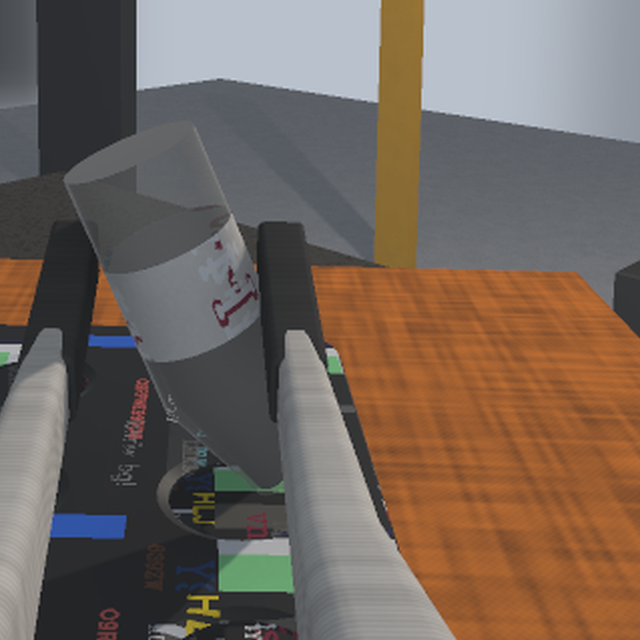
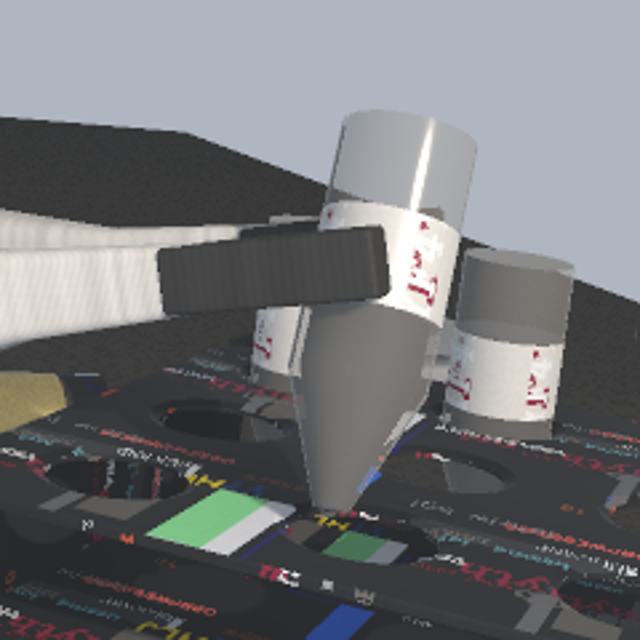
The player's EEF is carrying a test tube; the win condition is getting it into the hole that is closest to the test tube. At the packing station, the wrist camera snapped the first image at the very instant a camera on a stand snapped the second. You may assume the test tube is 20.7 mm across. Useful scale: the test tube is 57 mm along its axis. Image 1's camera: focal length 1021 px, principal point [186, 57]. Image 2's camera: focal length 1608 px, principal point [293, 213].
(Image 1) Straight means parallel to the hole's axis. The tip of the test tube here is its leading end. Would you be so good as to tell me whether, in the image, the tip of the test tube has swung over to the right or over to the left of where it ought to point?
It has swung 22.4° over to the right.
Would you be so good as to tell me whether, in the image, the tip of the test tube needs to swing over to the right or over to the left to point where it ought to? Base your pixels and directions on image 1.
It needs to swing 22.4° over to the left.
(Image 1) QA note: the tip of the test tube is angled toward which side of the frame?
Right
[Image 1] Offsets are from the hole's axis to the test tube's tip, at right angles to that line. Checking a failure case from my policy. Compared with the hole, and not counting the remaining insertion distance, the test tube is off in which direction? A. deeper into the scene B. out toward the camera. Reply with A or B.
B
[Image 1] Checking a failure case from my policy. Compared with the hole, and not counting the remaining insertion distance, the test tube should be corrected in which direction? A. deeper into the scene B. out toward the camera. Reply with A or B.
A
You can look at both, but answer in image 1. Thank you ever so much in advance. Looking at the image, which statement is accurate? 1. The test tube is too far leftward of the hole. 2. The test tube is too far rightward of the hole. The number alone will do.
2
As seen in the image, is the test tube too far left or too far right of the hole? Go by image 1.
Too far right
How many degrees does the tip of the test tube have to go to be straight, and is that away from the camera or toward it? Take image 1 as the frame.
3.4°, toward the camera
